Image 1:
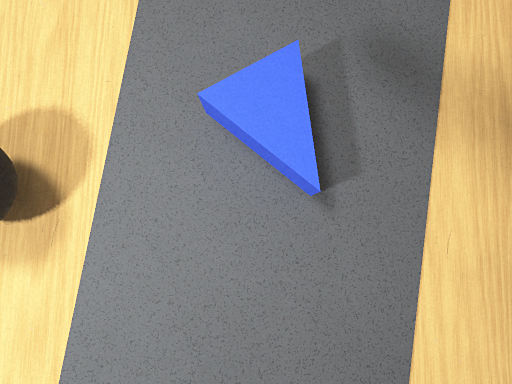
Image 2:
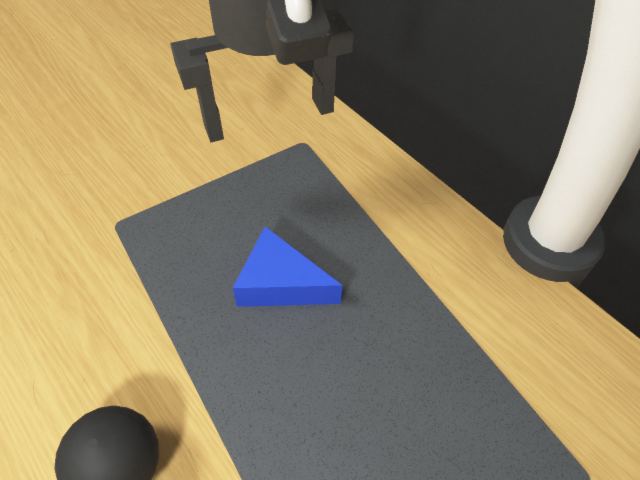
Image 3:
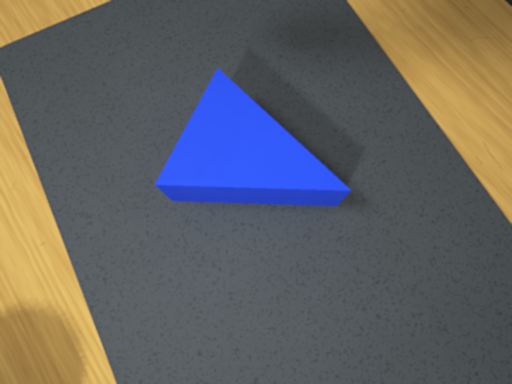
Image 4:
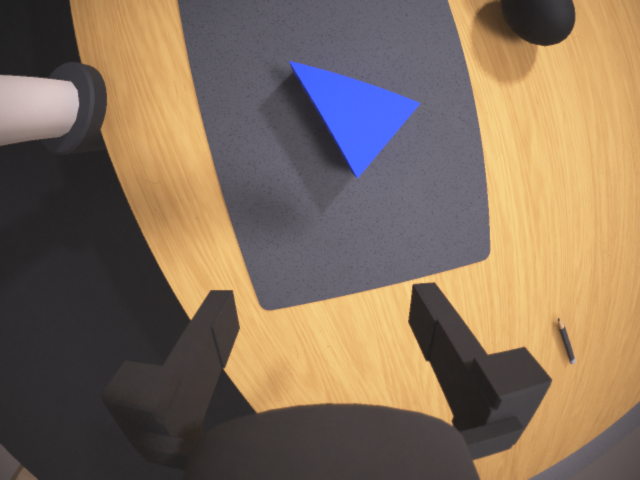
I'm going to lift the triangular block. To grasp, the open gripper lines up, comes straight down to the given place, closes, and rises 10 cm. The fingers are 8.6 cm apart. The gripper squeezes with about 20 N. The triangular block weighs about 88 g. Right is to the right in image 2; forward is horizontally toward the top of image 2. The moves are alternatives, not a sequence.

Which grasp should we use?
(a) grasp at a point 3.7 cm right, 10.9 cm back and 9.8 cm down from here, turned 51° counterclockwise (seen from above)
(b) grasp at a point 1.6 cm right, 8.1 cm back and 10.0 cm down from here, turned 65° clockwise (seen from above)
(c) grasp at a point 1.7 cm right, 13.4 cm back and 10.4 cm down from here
(a)

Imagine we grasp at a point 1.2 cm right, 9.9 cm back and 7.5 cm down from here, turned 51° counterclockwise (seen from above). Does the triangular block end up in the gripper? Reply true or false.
false

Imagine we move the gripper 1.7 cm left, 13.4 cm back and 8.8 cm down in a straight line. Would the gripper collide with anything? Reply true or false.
true

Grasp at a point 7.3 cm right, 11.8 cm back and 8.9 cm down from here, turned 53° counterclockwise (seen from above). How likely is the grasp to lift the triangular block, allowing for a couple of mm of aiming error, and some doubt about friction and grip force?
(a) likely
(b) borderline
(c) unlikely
b

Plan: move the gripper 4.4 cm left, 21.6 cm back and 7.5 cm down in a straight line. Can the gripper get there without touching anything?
No
